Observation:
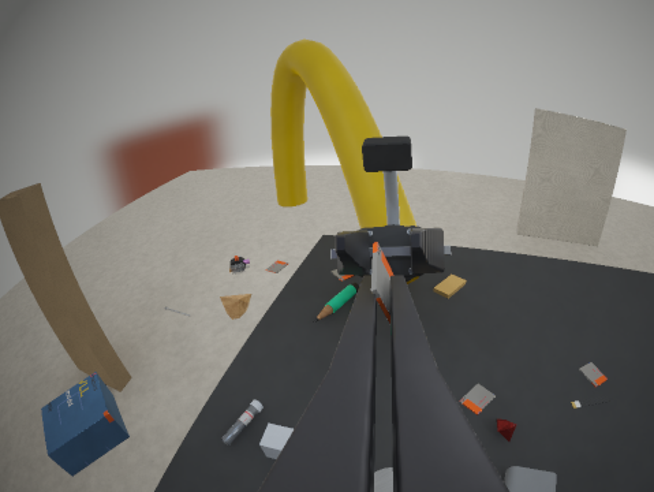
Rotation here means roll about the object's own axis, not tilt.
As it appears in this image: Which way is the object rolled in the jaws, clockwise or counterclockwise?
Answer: counterclockwise
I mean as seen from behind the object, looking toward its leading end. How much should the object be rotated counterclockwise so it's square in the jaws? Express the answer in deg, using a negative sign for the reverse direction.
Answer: -22
